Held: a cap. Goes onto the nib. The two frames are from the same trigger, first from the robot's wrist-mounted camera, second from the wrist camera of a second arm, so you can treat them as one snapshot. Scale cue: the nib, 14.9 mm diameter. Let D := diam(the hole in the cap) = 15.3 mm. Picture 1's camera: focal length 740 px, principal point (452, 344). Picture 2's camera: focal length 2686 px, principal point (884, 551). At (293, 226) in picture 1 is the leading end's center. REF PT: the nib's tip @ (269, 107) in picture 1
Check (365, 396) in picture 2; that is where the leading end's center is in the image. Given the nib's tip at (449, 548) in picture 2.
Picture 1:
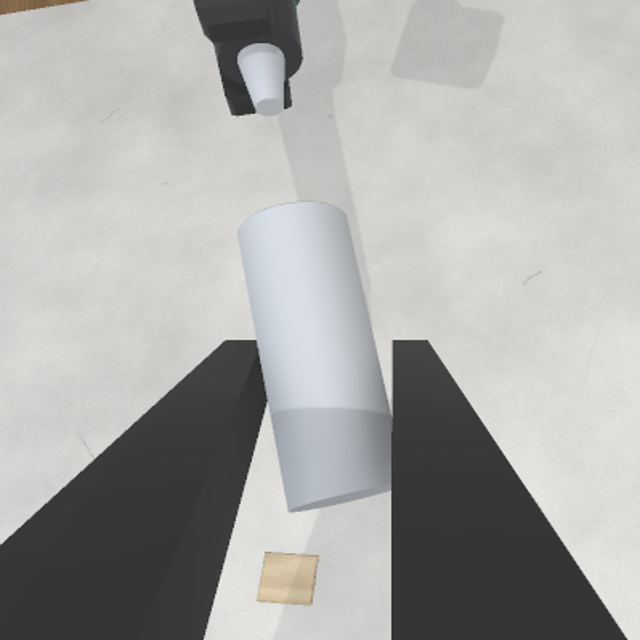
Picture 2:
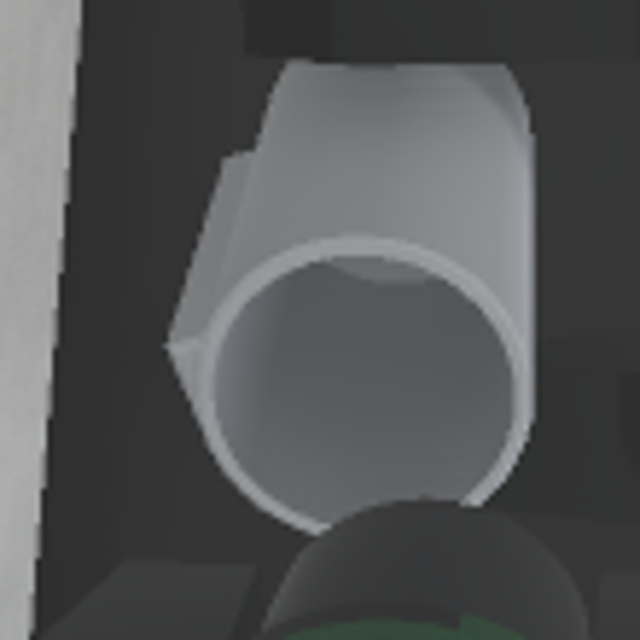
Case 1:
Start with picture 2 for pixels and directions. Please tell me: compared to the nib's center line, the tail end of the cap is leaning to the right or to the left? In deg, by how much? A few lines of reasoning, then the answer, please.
Leading end at (365, 396)
30 mm back along its center line: (390, 204)
If it were straight, that would be at (419, 211)
The difference has a component of 29.2 px to the left
At about 16.6 px/mm, that's 29.2 / 16.6 = 1.8 mm
Its tail end leans asin(1.8 / 30) = 3° that way, so its leading end points to the right
=> left, 3°
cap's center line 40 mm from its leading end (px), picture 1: (343, 476)
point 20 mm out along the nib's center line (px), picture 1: (290, 219)
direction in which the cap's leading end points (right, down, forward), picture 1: [-0.23, -0.94, 0.23]
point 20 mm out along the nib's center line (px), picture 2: (480, 384)
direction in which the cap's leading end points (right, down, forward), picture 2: [0.12, 0.44, -0.89]
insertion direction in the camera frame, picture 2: [0.06, 0.43, -0.90]
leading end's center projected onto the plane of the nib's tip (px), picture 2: (321, 546)
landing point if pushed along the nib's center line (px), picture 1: (275, 129)
